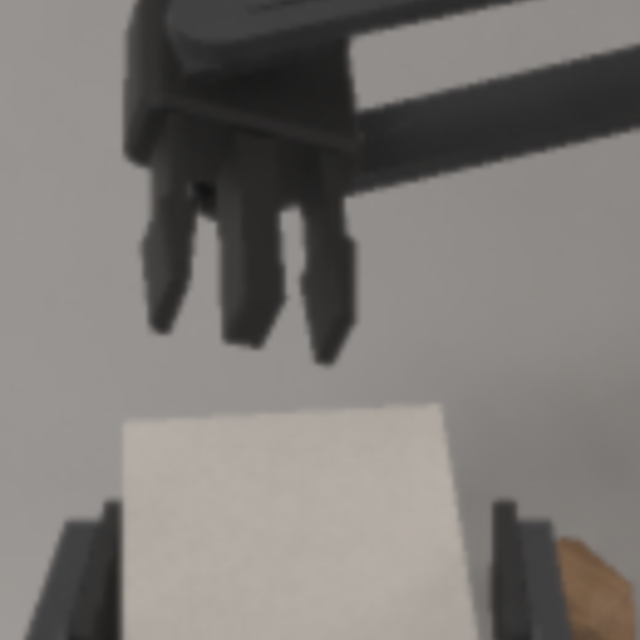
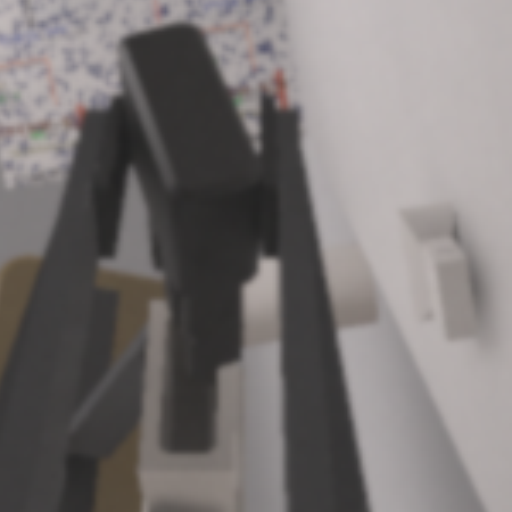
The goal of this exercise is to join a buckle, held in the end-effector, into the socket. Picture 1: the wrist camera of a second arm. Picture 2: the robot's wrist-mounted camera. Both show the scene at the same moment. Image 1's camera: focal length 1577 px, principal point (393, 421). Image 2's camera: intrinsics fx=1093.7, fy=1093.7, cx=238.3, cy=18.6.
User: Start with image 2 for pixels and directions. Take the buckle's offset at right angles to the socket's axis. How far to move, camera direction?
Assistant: 1.7 mm toward the camera.
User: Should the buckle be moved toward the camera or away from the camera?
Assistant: toward the camera
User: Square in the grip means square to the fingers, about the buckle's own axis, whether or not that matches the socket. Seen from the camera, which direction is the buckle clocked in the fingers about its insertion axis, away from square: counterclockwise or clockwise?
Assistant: counterclockwise
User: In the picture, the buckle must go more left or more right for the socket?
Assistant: More left
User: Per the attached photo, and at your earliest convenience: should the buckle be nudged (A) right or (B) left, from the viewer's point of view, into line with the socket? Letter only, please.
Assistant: B
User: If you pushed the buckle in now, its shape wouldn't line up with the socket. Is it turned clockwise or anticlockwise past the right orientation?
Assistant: It's turned anticlockwise past it.
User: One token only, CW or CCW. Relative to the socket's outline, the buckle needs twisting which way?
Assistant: CW
